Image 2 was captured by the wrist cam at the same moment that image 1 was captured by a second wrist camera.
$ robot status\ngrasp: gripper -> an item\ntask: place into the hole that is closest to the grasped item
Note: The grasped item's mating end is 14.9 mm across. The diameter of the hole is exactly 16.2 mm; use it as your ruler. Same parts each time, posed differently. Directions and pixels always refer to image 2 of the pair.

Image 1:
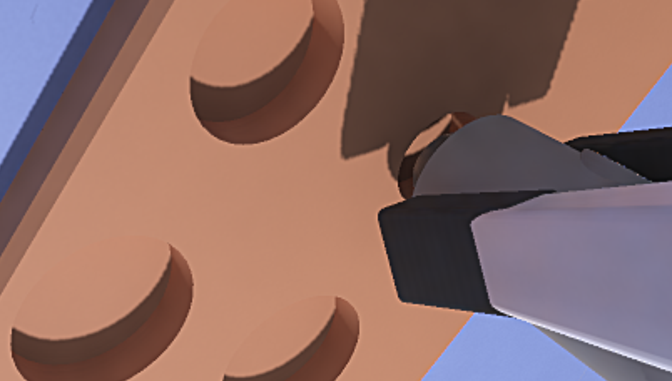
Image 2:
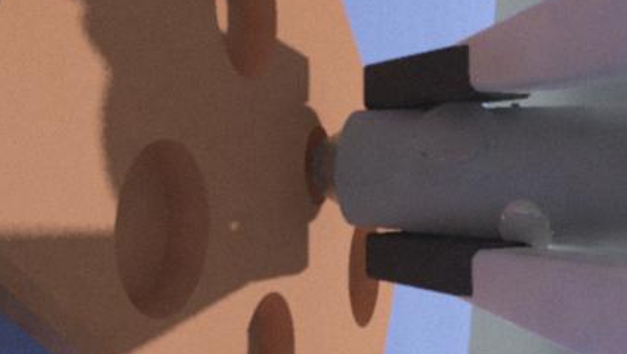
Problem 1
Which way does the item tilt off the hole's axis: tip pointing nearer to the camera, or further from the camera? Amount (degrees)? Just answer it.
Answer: 4° further
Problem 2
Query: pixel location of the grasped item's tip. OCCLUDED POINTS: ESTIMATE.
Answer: (323, 166)
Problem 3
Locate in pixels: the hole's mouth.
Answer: (319, 165)
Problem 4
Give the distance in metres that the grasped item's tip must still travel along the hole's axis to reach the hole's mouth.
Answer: 0.0006 m

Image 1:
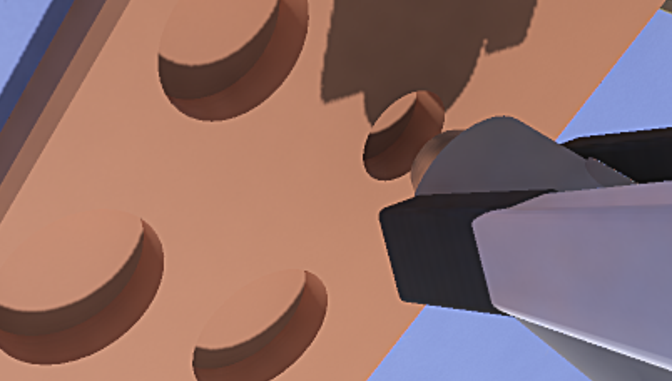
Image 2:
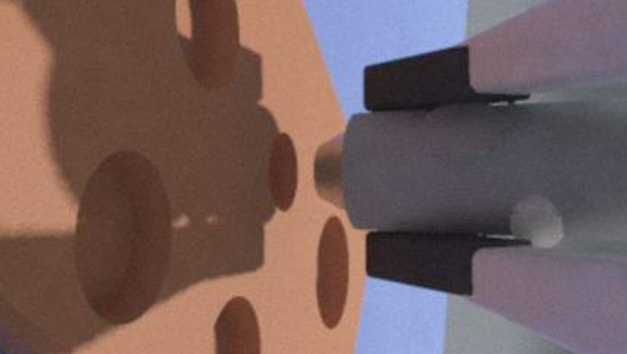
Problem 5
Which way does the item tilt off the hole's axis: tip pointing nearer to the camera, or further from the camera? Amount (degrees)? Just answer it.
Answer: 0°
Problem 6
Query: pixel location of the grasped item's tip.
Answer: (322, 171)
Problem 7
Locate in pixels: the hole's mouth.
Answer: (284, 171)
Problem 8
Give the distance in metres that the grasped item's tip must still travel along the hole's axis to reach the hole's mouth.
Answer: 0.0076 m

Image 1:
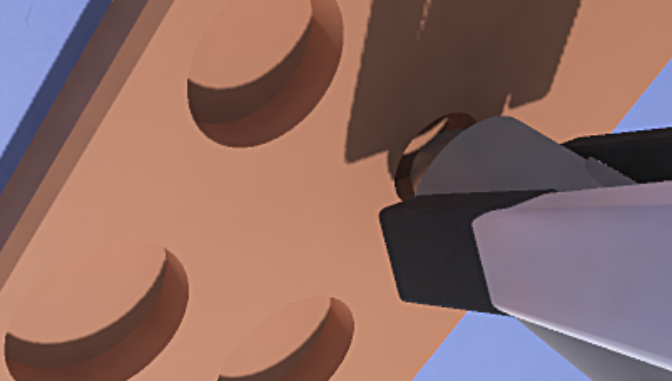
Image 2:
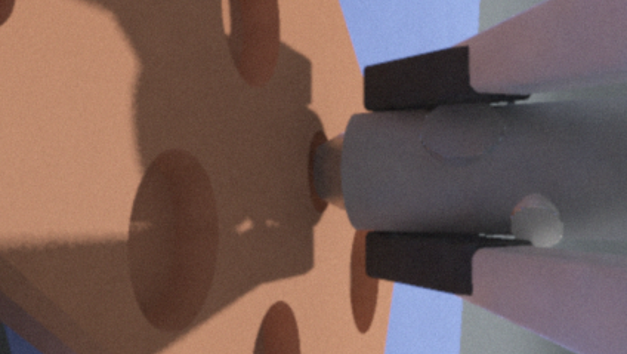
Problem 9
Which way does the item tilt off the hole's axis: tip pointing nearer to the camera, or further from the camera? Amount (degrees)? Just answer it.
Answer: 0°
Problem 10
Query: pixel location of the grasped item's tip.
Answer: (322, 171)
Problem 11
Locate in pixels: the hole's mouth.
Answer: (321, 171)
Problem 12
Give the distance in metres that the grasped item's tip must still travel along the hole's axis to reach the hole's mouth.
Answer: 0.0002 m
